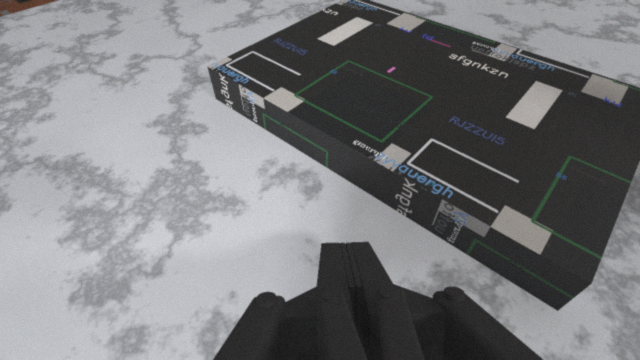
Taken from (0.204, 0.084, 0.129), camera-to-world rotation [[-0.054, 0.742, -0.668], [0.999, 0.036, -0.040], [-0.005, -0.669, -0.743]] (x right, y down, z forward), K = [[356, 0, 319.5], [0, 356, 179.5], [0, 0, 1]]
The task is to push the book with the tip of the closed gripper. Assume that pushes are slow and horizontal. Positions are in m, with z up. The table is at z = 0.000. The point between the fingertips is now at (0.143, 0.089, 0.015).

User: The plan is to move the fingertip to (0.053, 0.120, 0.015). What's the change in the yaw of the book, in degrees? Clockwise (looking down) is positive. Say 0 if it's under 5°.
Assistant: 0
